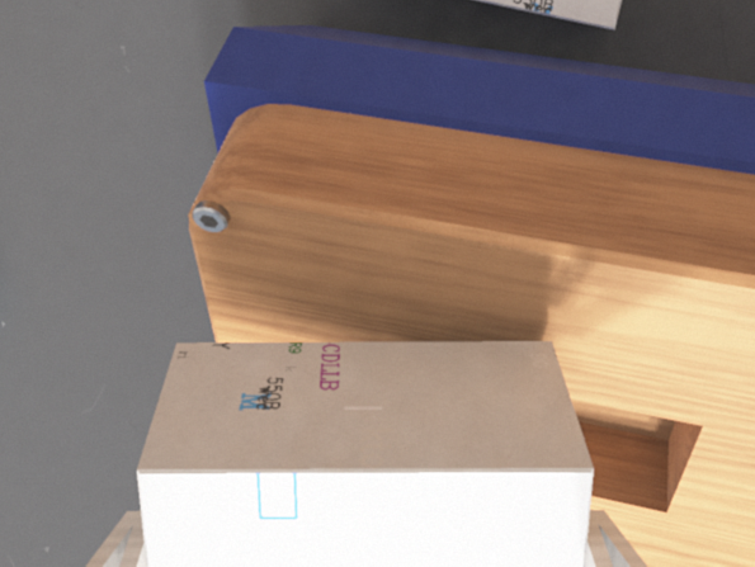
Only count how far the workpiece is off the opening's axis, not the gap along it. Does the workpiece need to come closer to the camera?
No.
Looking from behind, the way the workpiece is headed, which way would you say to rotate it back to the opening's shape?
Clockwise.
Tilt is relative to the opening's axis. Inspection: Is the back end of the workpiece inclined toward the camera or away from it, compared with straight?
The back end is inclined 25° toward the camera.
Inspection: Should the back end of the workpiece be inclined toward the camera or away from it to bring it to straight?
The back end should be inclined 25° away from the camera.
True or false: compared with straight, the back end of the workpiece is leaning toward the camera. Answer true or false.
true
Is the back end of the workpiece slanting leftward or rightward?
It slants rightward.
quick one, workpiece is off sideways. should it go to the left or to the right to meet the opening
to the right
